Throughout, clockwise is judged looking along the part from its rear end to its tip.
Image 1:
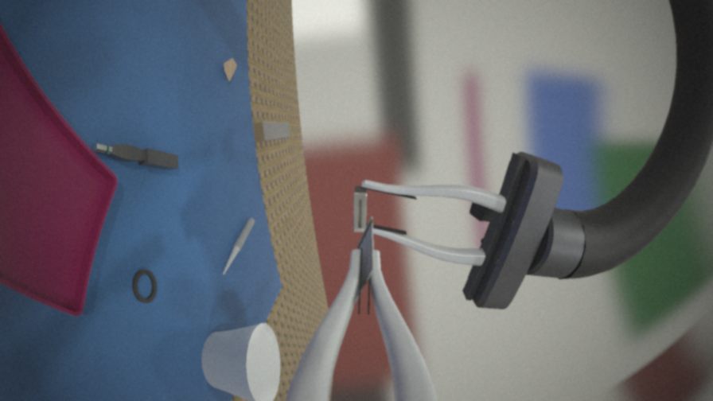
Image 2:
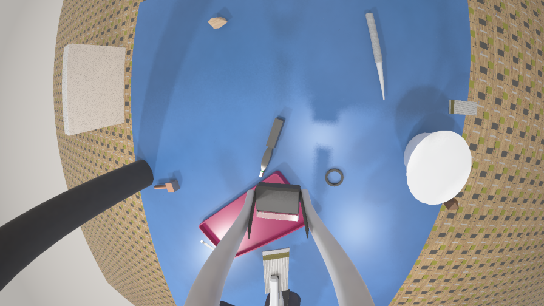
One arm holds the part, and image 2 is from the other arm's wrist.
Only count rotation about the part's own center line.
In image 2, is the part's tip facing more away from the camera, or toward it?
toward
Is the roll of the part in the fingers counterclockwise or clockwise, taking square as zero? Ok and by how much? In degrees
clockwise, 23°
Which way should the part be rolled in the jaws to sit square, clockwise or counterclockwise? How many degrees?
counterclockwise, 23°
